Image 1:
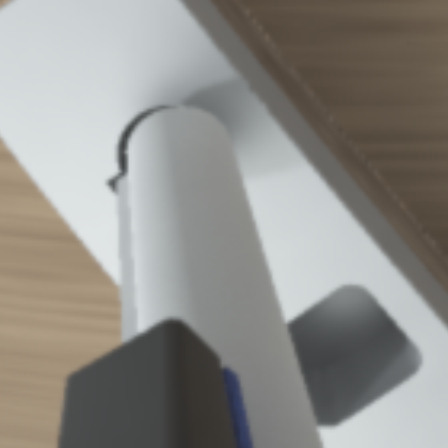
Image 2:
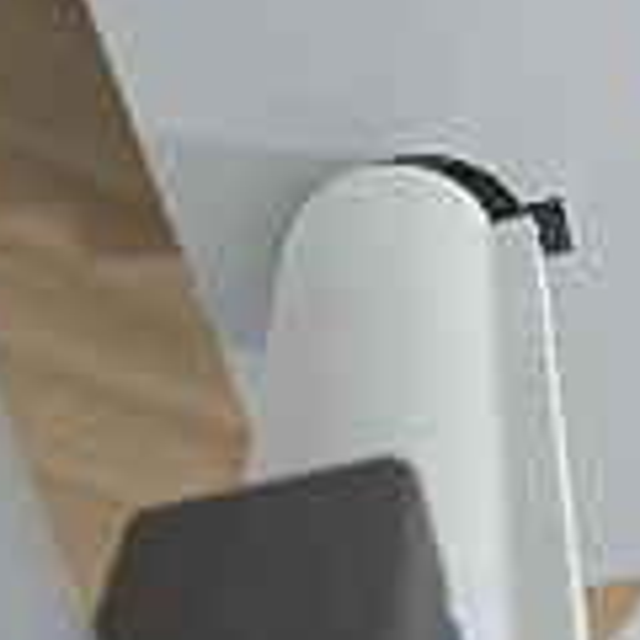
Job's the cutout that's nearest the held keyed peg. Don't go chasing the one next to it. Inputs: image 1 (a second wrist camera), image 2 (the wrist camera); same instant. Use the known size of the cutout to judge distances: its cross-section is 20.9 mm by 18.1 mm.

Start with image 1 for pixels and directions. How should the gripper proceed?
Swing the held keyed peg's tail end 7 degrees to the left and 13 degrees toward the top of the picture, pivoting on its tip. Shift the held keyed peg 1.9 mm to the left and 1.0 mm toward the bottom of the picture. Then guide it straight in.
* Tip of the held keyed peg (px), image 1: (179, 152)
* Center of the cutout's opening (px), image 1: (169, 155)
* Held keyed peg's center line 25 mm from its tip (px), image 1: (192, 223)
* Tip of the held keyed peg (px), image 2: (393, 277)
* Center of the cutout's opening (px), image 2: (420, 257)
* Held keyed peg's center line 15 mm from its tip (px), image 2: (390, 351)
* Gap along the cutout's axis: 2.4 mm
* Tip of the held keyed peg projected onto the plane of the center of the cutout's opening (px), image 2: (393, 260)
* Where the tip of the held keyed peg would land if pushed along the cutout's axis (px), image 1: (180, 149)
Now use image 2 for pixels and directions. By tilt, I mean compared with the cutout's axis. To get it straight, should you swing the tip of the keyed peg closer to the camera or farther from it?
closer
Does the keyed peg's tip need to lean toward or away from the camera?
It needs to lean toward the camera.
